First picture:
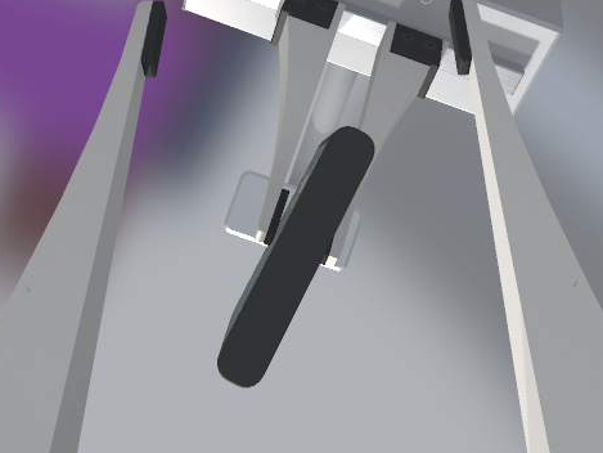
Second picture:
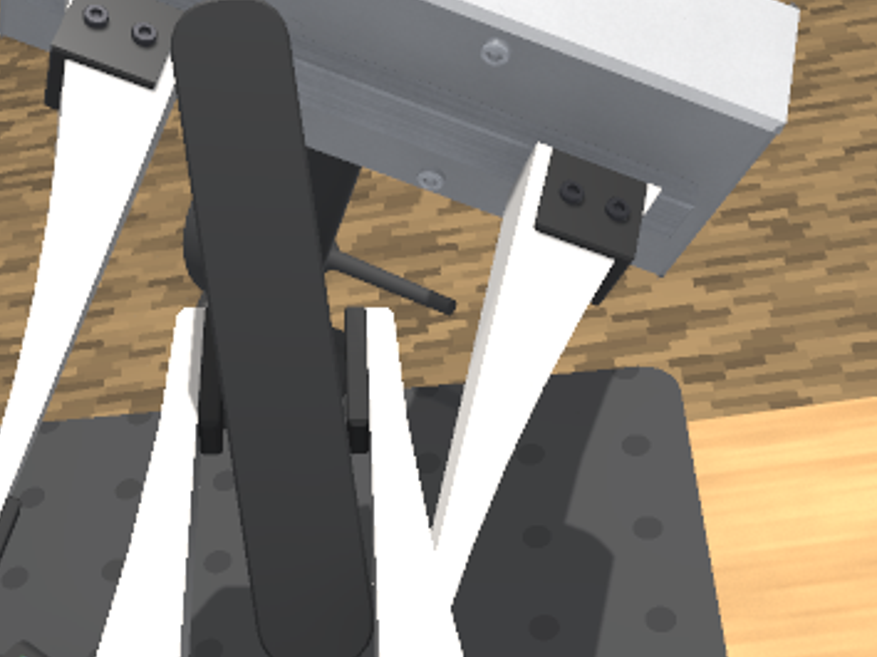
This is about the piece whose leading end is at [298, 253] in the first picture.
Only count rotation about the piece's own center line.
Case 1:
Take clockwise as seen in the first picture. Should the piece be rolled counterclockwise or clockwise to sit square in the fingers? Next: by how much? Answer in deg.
Counterclockwise, 8°
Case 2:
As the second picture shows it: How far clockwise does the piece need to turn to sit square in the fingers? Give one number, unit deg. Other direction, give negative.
8
